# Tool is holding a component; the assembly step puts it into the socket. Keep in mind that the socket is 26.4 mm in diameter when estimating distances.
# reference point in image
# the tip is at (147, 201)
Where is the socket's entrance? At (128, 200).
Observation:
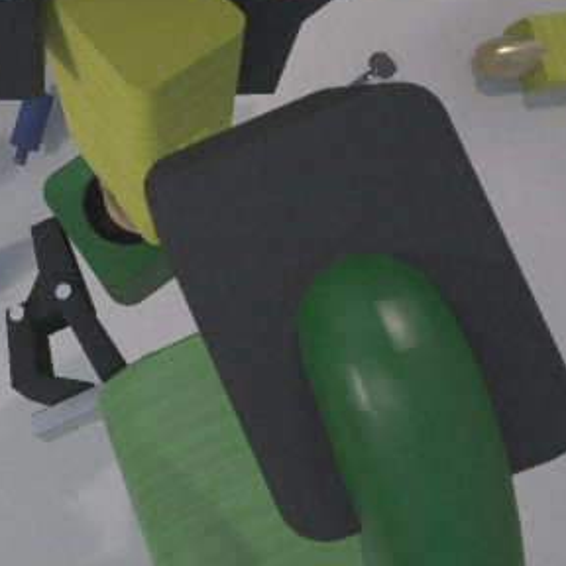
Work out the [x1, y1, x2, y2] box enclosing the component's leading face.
[115, 172, 179, 231]
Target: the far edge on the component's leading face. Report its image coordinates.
(136, 174)
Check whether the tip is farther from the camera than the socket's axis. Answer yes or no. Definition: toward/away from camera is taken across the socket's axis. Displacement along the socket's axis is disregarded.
no
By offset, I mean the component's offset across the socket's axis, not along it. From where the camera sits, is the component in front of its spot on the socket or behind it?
in front
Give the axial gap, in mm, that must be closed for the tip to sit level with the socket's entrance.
4.7 mm
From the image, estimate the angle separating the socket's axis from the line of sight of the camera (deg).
23.8°
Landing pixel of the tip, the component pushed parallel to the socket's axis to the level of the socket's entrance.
(149, 207)
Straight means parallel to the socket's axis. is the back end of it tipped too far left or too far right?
right
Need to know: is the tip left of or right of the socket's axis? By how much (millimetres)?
right, 5.1 mm
